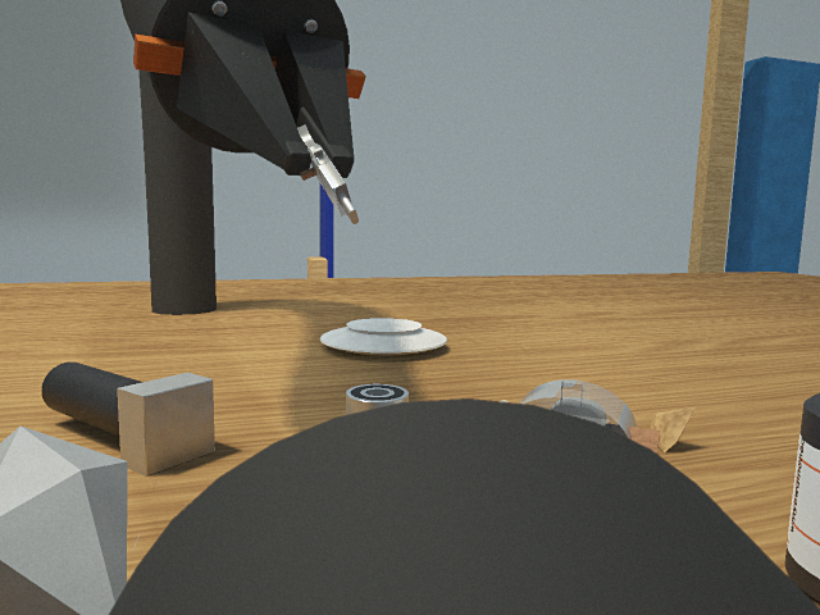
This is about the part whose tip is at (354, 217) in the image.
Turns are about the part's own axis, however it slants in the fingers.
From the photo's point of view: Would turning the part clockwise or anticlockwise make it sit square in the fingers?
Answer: Clockwise
